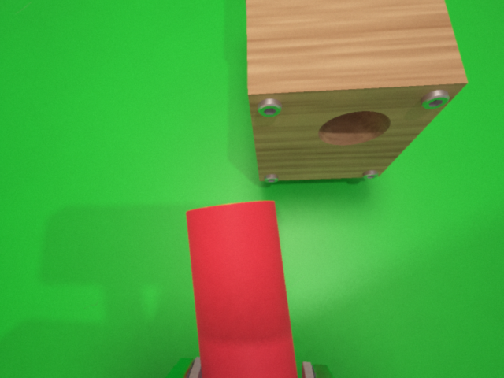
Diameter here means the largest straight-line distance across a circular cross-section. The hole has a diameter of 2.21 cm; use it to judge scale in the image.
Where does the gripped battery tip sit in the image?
(230, 205)
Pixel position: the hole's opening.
(353, 129)
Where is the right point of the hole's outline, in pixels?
(389, 126)
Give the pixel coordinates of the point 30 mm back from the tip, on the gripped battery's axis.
(245, 337)
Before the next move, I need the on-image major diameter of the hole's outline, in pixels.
73 px
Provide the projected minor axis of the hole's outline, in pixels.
32 px
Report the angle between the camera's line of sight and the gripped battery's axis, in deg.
87°
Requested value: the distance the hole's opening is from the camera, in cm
10.4 cm
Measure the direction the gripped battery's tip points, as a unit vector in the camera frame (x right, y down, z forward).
[-0.12, -0.99, 0.11]
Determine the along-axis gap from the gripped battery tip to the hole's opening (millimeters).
28.5 mm
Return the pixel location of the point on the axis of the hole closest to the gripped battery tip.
(365, 217)
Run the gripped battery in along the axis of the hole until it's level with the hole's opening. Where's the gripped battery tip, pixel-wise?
(231, 102)
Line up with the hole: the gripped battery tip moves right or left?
Right
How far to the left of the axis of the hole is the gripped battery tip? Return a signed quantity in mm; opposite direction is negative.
34.3
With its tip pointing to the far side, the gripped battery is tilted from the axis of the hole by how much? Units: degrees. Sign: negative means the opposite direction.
-13
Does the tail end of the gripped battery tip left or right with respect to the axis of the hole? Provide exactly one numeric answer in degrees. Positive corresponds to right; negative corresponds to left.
4
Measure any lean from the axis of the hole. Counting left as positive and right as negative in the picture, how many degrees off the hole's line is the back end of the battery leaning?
-4°
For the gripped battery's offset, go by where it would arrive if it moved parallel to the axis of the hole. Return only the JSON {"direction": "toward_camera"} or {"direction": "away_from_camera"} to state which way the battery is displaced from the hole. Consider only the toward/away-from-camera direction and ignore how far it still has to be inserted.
{"direction": "toward_camera"}
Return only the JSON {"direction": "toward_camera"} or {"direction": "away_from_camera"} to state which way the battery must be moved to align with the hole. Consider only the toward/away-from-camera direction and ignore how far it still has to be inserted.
{"direction": "away_from_camera"}
